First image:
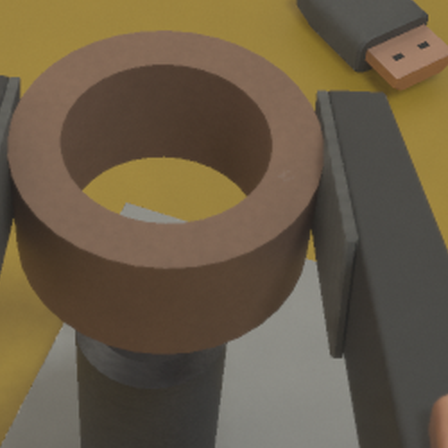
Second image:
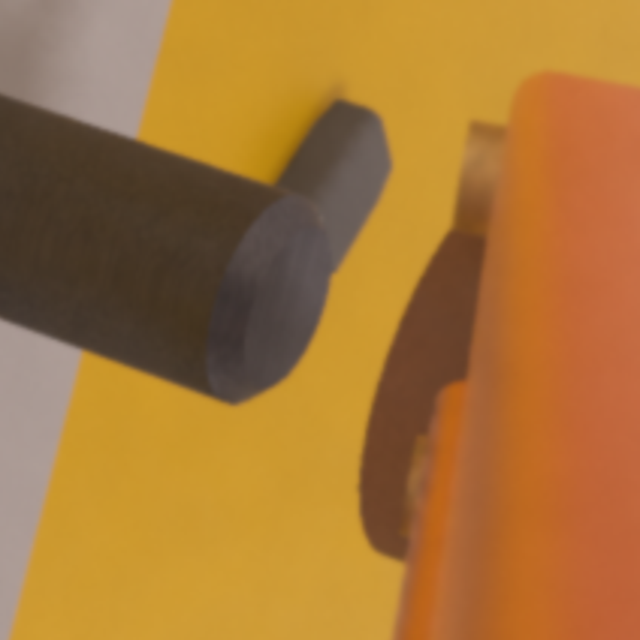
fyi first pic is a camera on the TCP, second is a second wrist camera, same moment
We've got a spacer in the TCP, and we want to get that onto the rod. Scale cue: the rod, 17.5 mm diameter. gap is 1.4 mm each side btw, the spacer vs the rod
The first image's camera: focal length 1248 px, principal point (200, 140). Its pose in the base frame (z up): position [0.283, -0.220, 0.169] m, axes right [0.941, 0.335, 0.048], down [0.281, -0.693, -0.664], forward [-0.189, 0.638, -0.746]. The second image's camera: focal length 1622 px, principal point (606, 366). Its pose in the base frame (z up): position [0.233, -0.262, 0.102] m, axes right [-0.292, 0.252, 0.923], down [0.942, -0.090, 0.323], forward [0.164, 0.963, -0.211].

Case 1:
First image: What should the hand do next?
It's lined up and straight, so guide it straight on.
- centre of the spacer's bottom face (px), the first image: (163, 230)
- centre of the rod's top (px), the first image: (152, 311)
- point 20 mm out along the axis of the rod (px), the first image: (156, 198)
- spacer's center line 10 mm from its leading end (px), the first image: (165, 168)
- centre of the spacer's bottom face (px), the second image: (450, 369)
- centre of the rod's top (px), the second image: (289, 308)
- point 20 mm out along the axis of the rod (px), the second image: (522, 391)
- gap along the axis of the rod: 13.7 mm
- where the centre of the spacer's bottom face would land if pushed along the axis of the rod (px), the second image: (294, 314)
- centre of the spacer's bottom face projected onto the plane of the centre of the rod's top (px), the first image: (159, 305)
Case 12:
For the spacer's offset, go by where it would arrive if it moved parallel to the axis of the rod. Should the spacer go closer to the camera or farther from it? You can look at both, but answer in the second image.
Closer
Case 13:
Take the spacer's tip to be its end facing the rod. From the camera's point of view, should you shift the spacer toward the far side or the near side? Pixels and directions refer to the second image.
The near side
